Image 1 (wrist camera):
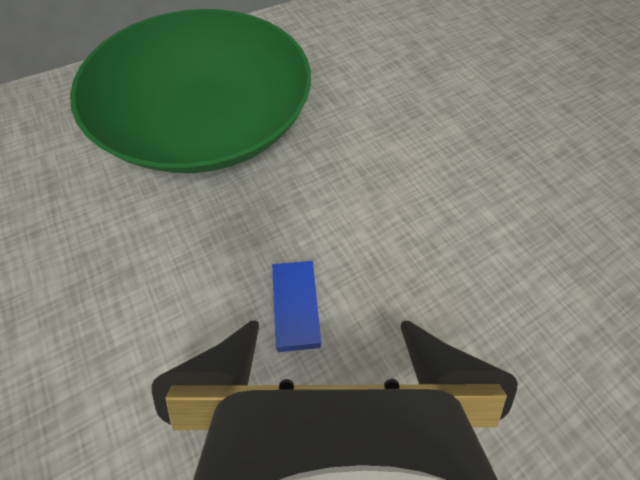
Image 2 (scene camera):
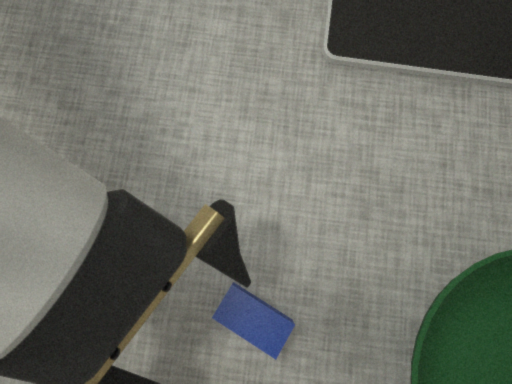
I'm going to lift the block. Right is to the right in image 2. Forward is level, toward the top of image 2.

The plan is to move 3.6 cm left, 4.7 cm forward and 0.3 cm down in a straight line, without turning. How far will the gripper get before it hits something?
All the way
